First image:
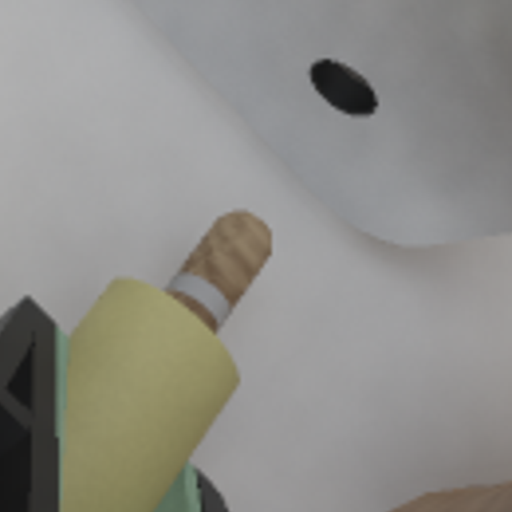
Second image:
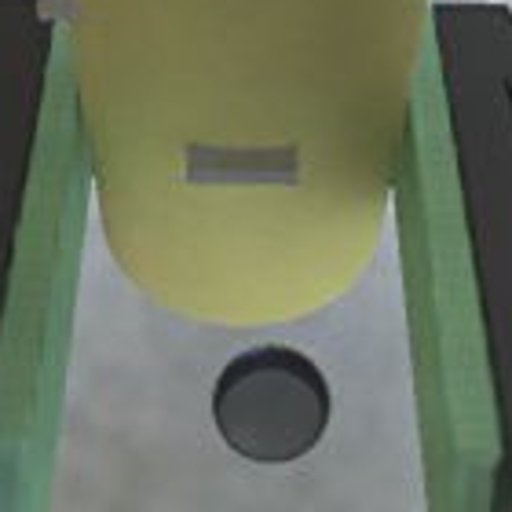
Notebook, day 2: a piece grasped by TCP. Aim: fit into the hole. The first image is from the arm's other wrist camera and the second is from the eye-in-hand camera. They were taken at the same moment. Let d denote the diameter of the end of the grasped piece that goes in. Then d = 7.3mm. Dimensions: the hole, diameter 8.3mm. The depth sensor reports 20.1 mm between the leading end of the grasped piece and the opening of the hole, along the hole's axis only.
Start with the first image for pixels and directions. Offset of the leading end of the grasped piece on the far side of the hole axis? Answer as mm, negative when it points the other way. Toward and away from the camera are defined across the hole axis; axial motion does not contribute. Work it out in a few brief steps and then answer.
The first image: leading end at (250, 227), hole at (343, 88)
The second image: leading end at (240, 281), hole at (271, 403)
Let g be the gap along the axis, d the offset away from the first image's camera, and s the offset to the right in the first image
s ≈ 1.5 mm
In the first image it looks 18.4 mm out along the axis: 0.85 g + 0.53 d = 18.4
In the second image it looks 8.0 mm out along the axis: 0.31 g + 0.87 d - 0.38 s = 8.0
Solving: g = 19.9 mm, d = 2.7 mm
Answer: 2.7
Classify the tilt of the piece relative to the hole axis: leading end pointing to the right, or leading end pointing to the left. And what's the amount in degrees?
Left, 2°
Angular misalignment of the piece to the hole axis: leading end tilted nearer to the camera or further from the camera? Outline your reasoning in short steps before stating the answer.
Leading end at (250, 227)
30 mm back along its center line: (101, 435)
If it were straight, that would be at (88, 435)
The difference has a component of 6.8 px nearer to the camera
At about 2.29 px/mm, that's 6.8 / 2.29 = 3.0 mm
Its back end leans asin(3.0 / 30) = 6° that way, so its leading end points further from the camera
Answer: Further
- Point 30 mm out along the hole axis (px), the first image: (194, 277)
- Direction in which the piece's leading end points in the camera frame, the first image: [0.56, -0.68, 0.46]
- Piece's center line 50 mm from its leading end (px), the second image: (245, 17)
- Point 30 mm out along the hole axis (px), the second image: (276, 253)
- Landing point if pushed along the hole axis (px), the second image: (241, 377)
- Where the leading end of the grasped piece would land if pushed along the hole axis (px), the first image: (345, 105)
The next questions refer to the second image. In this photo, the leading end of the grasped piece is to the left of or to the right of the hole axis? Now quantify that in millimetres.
Left, 2.4 mm
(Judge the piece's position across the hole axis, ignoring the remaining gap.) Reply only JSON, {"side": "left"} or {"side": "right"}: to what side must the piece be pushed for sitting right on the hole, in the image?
{"side": "right"}
